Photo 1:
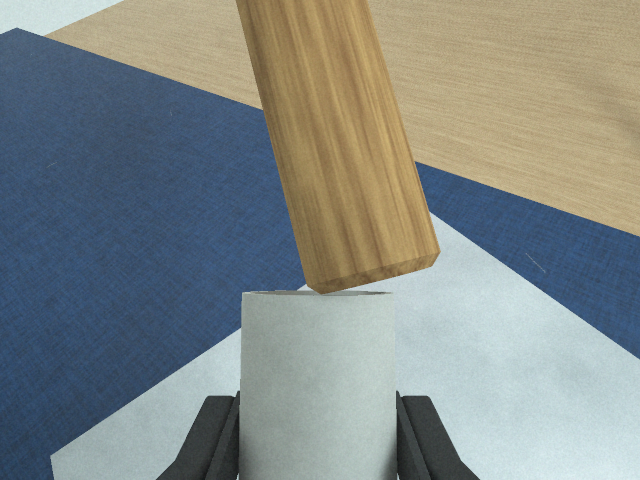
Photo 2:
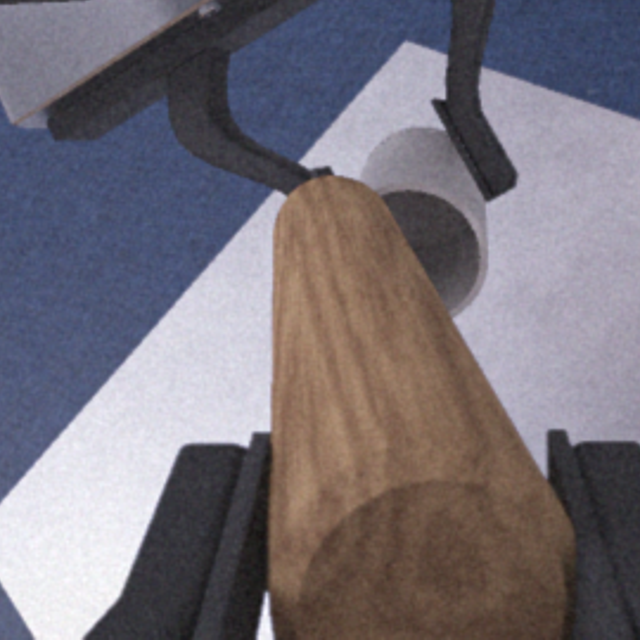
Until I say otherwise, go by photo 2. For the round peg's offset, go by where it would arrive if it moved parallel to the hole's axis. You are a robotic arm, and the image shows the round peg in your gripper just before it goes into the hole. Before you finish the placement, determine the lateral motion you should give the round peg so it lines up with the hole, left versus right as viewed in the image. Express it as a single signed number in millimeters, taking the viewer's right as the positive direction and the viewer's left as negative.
+15.1 mm
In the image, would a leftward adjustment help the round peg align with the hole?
No
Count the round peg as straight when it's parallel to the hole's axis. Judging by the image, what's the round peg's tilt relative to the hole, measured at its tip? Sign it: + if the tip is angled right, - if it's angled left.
-10°
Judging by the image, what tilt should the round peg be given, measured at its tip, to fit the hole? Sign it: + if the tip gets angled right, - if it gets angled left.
10°
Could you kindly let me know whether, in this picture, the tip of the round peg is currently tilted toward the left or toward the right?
The tip is tilted toward the left.
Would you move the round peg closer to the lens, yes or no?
No
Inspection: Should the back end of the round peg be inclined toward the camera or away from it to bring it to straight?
The back end should be inclined 10° away from the camera.
